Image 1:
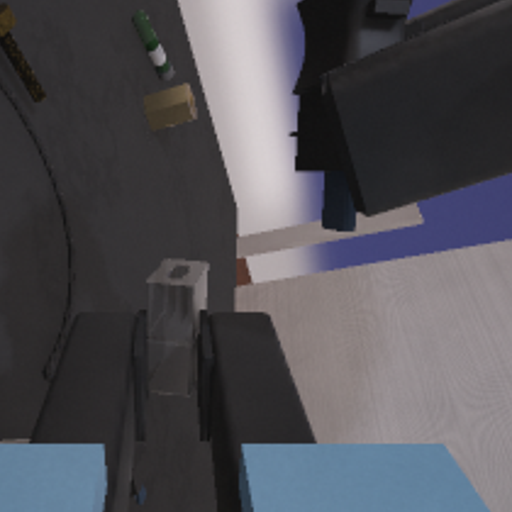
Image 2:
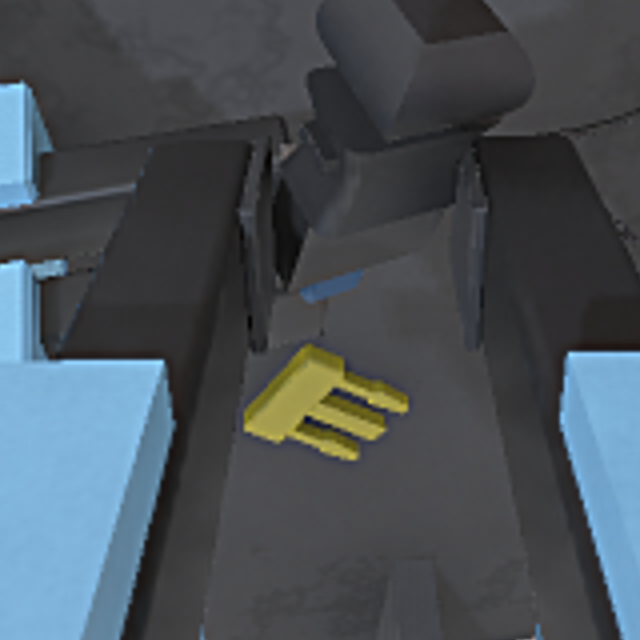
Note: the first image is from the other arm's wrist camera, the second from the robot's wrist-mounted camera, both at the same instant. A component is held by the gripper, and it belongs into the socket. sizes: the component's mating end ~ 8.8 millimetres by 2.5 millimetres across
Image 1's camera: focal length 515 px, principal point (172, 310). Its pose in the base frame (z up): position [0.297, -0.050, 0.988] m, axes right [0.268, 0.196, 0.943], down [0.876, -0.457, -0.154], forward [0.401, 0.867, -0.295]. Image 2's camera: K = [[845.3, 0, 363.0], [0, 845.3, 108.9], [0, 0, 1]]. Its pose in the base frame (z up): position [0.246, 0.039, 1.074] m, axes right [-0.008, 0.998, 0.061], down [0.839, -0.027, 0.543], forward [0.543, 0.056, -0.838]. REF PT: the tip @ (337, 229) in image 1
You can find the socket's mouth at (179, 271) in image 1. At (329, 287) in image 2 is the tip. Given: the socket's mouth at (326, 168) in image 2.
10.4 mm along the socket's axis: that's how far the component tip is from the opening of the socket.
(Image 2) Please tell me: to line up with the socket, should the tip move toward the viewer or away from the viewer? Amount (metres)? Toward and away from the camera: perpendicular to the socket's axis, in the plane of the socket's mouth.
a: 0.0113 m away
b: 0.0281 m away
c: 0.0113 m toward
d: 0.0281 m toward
b
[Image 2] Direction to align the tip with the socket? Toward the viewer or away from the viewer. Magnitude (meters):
away, 0.0281 m
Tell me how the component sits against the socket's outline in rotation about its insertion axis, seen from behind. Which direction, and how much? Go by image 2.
Counterclockwise, 26 degrees
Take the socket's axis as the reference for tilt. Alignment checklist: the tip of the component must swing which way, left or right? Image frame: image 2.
right
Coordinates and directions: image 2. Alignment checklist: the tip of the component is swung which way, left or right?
left
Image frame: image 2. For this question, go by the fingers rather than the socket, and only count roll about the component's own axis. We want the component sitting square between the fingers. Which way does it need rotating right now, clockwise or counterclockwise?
It needs rotating clockwise, by 27°.
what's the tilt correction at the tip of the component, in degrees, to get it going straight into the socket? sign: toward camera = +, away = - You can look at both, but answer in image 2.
-4°
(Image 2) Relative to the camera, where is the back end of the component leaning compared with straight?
Away from the camera
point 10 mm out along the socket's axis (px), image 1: (180, 220)
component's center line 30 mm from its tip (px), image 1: (351, 41)
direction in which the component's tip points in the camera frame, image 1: [0.00, 0.97, 0.25]
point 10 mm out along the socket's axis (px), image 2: (332, 130)
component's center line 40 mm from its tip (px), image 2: (413, 78)
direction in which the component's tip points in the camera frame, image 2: [-0.25, 0.68, 0.69]
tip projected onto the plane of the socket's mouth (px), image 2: (323, 324)
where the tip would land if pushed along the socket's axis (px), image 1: (329, 285)
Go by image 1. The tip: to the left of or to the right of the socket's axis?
right
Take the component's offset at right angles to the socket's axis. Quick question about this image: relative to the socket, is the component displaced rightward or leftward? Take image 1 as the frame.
It's displaced rightward.
